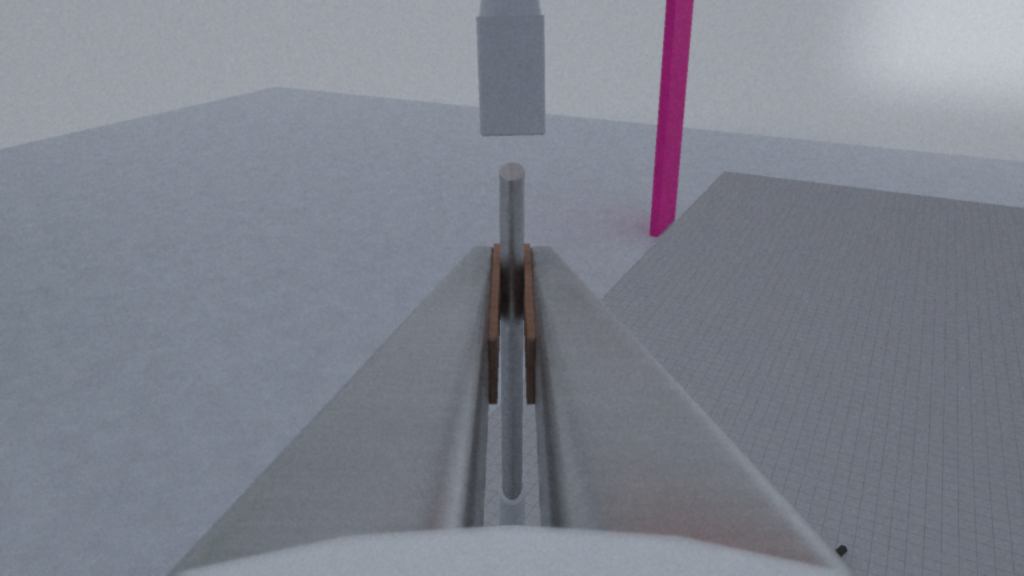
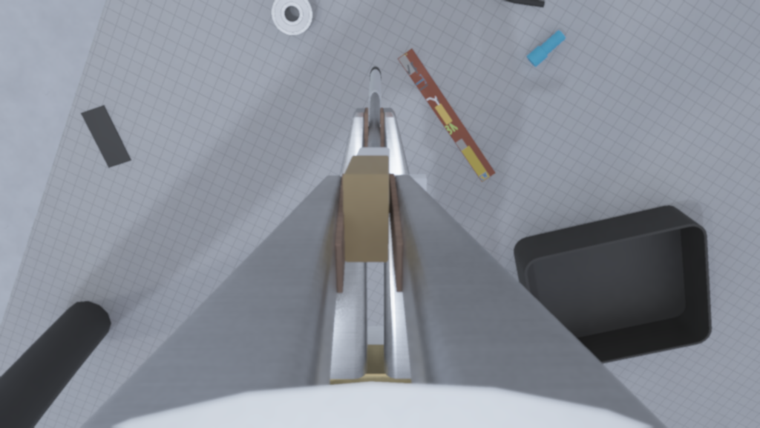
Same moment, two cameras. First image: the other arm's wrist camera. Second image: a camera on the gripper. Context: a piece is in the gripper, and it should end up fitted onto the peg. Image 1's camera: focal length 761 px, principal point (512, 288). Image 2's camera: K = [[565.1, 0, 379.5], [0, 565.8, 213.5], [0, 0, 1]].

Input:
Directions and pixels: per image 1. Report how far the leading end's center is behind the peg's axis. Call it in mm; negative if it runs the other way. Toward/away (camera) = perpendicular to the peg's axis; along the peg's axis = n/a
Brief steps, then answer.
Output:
Image 1: leading end at (512, 130), peg at (512, 171)
Image 2: leading end at (374, 170), peg at (373, 153)
Let g be the gap along the axis, d the offset away from image 1's camera, and s the offset to the right in image 1
s ≈ 0.2 mm
In image 1 it looks 6.2 mm out along the axis: 0.94 g + 0.34 d = 6.2
In image 2 it looks 5.2 mm out along the axis: 0.32 g - 0.95 d - 0.02 s = 5.2
Solving: g = 7.6 mm, d = -2.9 mm
Final answer: -2.9

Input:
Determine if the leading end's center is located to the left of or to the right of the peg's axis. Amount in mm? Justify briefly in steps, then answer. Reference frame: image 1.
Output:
Leading end at (512, 130), peg at (512, 171)
Gap along the axis ≈ 7.6 mm
Pushed straight on, it lands at (512, 177)
Its miss has a component of 0.9 px to the right
Scale that way ≈ 6.23 px/mm
Offset = 0.9 / 6.23 = 0.1 mm
Final answer: right, 0.1 mm

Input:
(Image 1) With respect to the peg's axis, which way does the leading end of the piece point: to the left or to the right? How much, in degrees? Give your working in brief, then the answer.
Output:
Leading end at (512, 130)
10 mm back along its center line: (511, 62)
If it were straight, that would be at (513, 64)
The difference has a component of 1.6 px to the left
At about 6.72 px/mm, that's 1.6 / 6.72 = 0.2 mm
Its rear end leans asin(0.2 / 10) = 1° that way, so its leading end points to the right
Final answer: right, 1°

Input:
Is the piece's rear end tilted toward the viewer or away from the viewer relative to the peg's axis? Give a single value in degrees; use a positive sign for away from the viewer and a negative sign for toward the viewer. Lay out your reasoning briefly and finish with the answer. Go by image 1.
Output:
Leading end at (512, 130)
10 mm back along its center line: (511, 62)
If it were straight, that would be at (513, 64)
The difference has a component of 2.6 px away from the viewer
At about 1.47 px/mm, that's 2.6 / 1.47 = 1.8 mm
Its rear end leans asin(1.8 / 10) = 10° that way, so its leading end points toward the viewer
Final answer: 10
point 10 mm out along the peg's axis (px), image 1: (512, 110)
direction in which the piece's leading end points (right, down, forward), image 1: [0.02, 0.95, 0.31]
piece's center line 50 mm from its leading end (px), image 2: (367, 210)
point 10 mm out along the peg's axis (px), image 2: (373, 163)
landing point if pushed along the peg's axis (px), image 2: (374, 161)

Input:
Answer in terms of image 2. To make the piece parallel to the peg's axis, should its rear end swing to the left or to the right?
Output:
right

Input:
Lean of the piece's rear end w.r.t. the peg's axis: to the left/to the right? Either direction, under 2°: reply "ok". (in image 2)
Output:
ok
